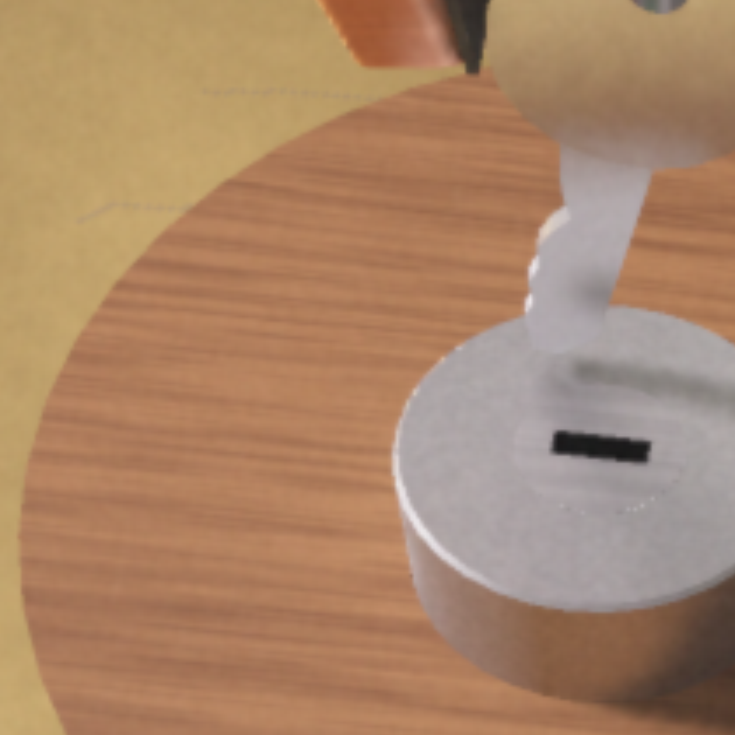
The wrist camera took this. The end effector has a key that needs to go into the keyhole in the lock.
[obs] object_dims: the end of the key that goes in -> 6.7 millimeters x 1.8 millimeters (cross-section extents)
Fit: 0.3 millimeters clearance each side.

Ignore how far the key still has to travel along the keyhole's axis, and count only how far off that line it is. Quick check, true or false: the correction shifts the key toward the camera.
True

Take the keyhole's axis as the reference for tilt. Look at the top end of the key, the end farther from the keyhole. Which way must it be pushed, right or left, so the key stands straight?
Left

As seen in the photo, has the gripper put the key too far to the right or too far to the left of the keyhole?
It has put it too far to the left.

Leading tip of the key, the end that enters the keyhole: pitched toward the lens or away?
Away
